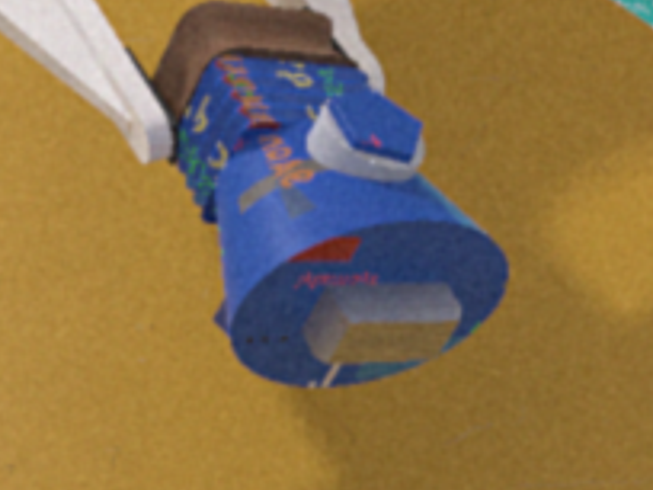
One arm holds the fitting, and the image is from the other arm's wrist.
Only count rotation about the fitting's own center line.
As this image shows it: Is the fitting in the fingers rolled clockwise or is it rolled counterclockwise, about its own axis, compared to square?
Clockwise

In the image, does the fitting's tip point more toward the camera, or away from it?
Toward

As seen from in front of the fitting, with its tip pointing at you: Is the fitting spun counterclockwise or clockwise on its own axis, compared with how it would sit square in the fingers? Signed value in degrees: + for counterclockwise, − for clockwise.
-19
